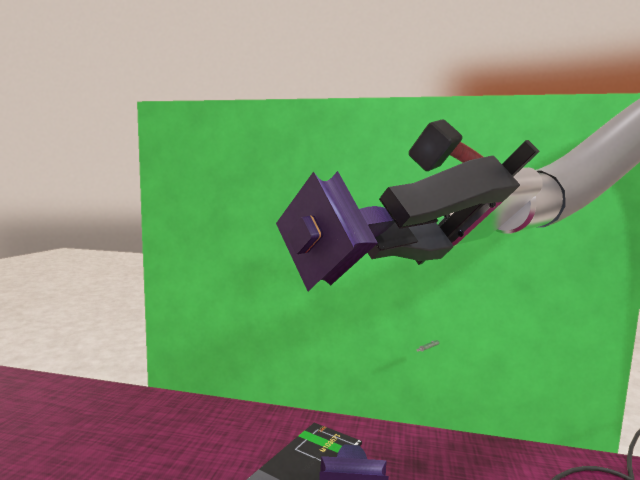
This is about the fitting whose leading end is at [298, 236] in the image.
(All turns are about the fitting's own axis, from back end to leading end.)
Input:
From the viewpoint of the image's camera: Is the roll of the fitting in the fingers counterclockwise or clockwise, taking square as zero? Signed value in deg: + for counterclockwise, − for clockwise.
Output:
-6.0
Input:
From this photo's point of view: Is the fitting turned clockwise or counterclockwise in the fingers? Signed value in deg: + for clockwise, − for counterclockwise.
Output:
6.0
